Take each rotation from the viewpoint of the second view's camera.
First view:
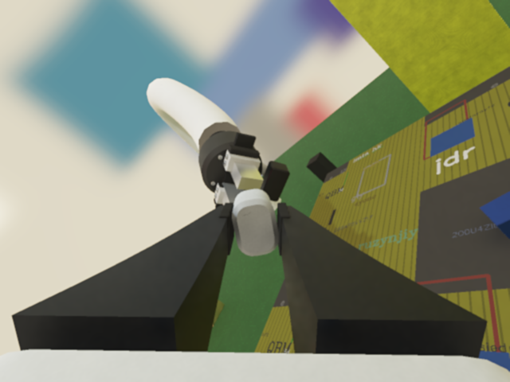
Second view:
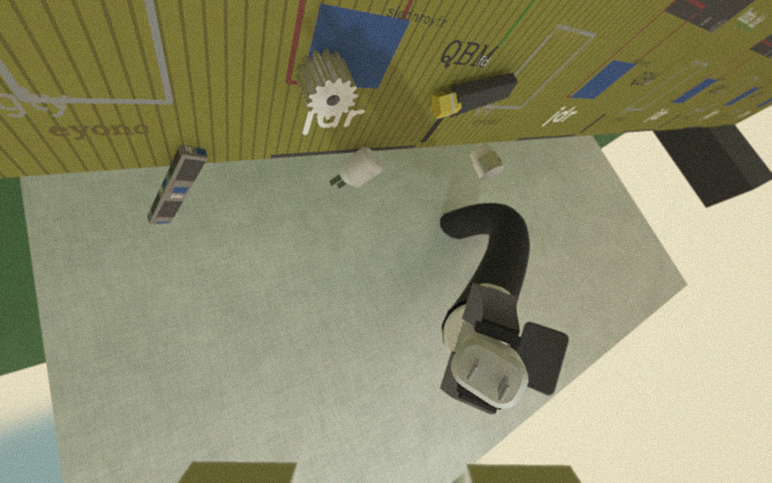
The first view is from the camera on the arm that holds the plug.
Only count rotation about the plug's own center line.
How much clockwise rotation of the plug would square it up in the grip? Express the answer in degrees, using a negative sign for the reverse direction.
-10
